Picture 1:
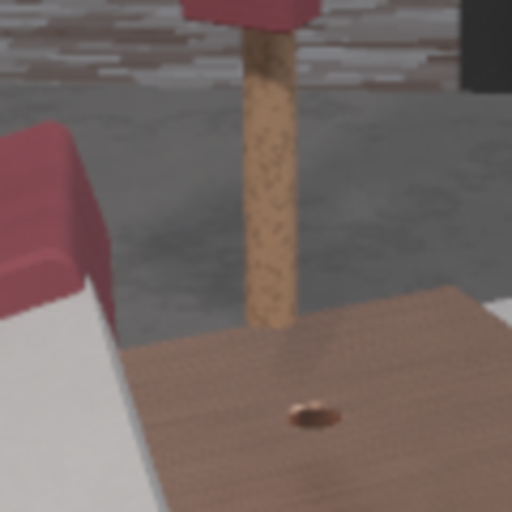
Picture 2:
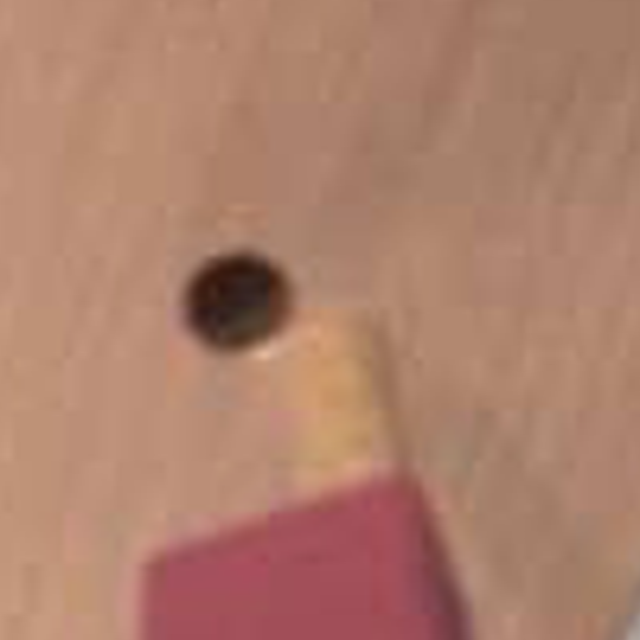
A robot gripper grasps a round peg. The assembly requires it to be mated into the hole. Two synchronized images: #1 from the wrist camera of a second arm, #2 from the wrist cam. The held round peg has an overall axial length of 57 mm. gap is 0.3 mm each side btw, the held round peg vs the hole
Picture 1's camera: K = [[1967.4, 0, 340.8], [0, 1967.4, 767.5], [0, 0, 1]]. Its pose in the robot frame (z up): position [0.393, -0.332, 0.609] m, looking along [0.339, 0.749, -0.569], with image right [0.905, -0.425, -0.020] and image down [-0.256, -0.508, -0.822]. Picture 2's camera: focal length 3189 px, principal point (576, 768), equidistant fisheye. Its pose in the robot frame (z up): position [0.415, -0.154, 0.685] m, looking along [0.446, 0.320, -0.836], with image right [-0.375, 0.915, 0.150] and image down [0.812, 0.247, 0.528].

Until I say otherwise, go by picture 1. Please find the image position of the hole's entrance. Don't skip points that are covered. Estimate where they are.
(314, 416)

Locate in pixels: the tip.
(271, 319)

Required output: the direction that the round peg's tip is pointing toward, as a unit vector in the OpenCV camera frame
[-0.01, 0.83, 0.56]

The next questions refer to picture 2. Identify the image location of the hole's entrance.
(240, 306)

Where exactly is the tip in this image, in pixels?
(335, 353)

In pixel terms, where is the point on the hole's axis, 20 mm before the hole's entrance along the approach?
(260, 446)

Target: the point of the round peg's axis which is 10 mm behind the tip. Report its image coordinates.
(348, 432)

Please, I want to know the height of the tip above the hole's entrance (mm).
12.6 mm

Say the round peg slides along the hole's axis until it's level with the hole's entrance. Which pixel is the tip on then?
(318, 269)

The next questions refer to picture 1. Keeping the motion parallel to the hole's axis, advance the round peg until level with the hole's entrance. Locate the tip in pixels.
(275, 410)

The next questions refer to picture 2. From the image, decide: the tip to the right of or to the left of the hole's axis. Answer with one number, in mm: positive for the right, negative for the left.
5.2

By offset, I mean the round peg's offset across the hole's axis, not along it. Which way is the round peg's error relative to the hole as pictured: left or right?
Right

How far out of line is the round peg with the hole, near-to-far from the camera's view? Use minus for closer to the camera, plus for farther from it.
-1.5 mm

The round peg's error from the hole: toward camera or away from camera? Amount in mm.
Toward camera, 1.5 mm.

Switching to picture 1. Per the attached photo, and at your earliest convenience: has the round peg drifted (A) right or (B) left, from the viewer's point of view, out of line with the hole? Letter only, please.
B

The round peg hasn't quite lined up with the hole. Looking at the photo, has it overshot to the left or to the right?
It has overshot to the left.
